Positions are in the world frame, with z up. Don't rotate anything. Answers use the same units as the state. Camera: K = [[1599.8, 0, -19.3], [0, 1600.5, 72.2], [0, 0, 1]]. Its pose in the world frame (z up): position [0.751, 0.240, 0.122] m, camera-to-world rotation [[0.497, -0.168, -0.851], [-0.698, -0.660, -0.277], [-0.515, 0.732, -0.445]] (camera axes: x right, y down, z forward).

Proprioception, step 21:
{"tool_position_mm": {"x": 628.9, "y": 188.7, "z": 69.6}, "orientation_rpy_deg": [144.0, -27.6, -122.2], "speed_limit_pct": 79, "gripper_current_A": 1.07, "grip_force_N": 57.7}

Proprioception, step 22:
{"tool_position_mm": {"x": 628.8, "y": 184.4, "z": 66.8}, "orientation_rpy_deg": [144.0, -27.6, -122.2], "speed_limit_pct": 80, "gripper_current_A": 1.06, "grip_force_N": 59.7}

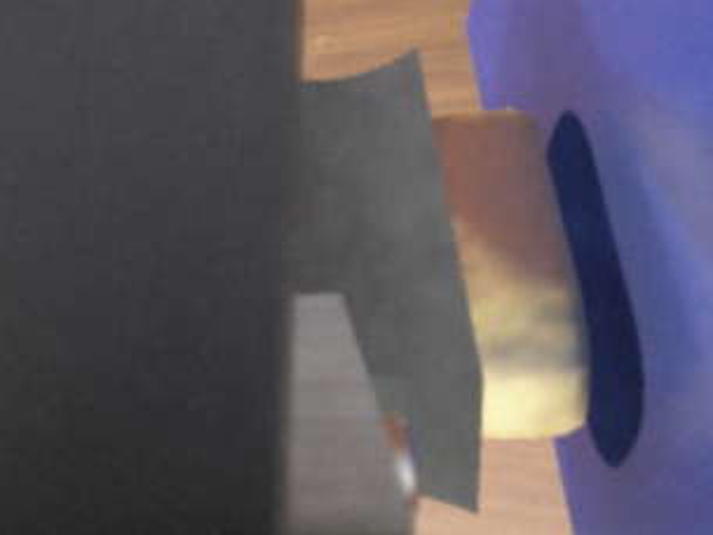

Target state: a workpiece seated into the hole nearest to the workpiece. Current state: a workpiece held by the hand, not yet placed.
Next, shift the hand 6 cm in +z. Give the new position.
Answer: {"x": 628.8, "y": 184.4, "z": 126.8}

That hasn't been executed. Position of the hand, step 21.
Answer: {"x": 628.9, "y": 188.7, "z": 69.6}

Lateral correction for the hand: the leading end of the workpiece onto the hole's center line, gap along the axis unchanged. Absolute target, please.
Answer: {"x": 627.3, "y": 182.6, "z": 67.5}
